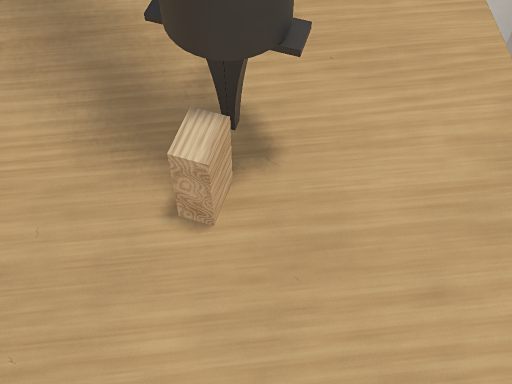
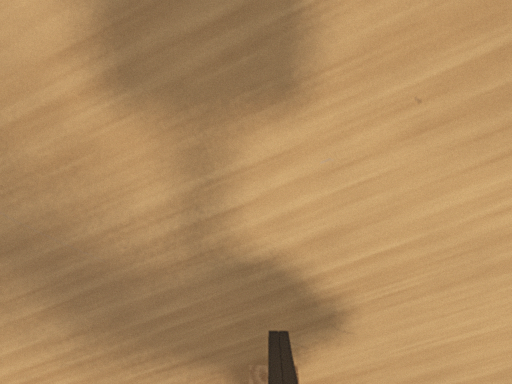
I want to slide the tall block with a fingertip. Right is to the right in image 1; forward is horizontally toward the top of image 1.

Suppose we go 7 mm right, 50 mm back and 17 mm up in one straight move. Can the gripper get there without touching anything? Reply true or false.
false
